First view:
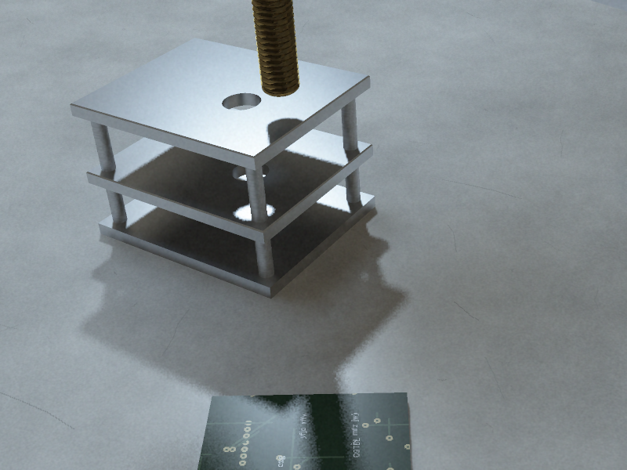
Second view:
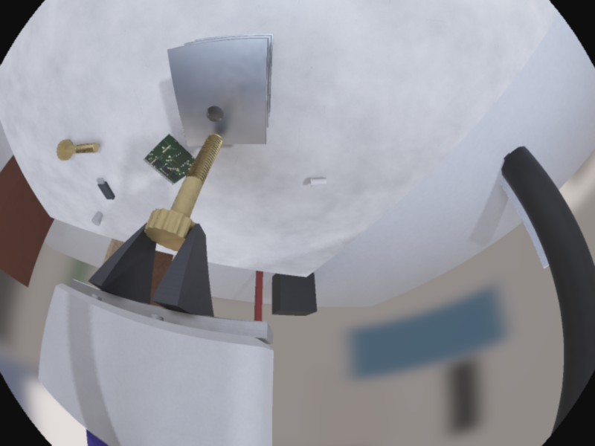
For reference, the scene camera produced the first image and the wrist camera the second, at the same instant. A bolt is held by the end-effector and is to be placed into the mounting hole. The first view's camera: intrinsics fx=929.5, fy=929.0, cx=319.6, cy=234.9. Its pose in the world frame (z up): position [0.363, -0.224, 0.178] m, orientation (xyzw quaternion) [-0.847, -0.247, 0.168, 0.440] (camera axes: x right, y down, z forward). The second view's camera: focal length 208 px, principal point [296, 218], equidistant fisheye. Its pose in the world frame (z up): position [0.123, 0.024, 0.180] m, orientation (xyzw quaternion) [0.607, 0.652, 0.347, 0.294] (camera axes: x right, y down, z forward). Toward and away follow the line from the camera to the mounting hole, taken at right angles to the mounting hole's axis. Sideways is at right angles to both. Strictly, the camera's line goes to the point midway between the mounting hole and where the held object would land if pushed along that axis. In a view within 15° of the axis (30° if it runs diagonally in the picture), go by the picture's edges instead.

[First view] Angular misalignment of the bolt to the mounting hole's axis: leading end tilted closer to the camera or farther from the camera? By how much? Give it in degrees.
farther, 8°
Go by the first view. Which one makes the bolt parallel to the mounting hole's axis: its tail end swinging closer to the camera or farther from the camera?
farther
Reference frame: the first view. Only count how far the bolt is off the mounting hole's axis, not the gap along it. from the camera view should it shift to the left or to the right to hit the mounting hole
to the left
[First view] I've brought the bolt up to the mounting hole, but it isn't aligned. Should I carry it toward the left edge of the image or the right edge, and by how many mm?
The left edge, 12.6 mm
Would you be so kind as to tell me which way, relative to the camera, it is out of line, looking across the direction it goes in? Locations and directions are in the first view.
Toward the camera
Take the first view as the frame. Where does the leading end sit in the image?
[280, 87]
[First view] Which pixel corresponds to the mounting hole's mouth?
[241, 101]
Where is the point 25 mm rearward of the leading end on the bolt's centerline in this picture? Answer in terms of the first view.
[273, 12]
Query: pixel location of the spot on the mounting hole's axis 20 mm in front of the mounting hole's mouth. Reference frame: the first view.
[234, 42]
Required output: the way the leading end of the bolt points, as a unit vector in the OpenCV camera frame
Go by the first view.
[0.06, 0.74, 0.67]
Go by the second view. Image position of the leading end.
[215, 140]
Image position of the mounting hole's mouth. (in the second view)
[214, 114]
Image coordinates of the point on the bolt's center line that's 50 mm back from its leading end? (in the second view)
[186, 197]
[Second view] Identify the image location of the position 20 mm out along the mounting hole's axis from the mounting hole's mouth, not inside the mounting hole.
[206, 128]
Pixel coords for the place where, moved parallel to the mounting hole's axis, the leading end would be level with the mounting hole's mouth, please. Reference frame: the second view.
[218, 133]
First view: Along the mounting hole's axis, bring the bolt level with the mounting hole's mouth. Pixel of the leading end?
[283, 111]
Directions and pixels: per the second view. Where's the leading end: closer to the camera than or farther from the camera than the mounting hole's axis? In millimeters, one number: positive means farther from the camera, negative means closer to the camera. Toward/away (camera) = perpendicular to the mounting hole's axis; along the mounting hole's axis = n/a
13.3
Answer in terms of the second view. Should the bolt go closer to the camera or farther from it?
Closer
